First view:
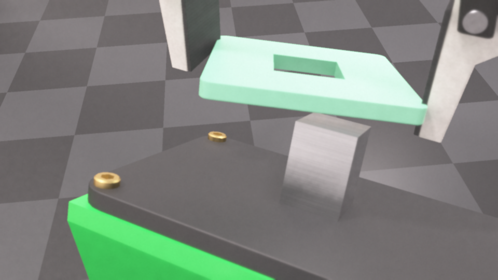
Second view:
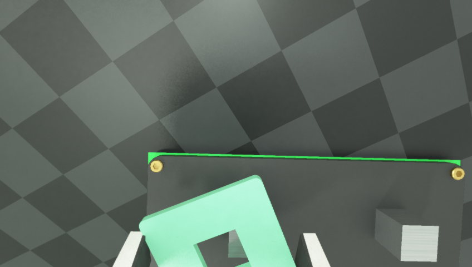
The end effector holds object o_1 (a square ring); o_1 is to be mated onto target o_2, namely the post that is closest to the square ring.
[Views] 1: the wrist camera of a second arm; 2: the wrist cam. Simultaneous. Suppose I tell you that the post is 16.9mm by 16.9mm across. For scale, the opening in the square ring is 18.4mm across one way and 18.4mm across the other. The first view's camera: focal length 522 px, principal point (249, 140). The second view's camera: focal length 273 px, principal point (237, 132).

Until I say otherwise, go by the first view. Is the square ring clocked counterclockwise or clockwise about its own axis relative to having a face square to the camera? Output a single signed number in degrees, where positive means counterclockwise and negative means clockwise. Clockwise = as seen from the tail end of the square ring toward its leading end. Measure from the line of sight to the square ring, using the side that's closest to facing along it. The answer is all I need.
6
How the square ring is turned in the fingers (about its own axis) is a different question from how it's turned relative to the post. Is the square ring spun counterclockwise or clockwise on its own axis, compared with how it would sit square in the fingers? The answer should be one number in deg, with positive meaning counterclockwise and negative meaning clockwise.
23
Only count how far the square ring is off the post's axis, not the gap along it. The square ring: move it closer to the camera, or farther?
Closer
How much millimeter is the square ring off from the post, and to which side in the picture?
10.3 mm to the left
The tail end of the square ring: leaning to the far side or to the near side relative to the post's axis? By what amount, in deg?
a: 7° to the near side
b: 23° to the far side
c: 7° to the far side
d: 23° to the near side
a
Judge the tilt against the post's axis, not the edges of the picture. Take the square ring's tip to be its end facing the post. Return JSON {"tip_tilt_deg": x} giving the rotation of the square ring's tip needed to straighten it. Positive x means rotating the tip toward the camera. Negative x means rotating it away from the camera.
{"tip_tilt_deg": 7}
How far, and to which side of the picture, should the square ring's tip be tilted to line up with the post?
2° to the left
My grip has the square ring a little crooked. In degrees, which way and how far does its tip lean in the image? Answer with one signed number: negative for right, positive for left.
-2°
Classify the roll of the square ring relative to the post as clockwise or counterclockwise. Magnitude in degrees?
23° counterclockwise
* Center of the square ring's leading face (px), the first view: (304, 80)
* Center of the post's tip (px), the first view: (334, 123)
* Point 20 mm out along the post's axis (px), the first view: (350, 50)
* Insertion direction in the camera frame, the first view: [-0.17, 0.95, 0.28]
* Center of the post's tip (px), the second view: (247, 239)
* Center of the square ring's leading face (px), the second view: (223, 250)
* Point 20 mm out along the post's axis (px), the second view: (249, 262)
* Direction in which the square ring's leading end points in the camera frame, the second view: [-0.01, -0.17, 0.99]
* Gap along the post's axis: 9.6 mm
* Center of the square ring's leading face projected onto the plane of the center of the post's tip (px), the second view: (223, 240)
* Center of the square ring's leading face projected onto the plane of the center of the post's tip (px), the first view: (297, 114)
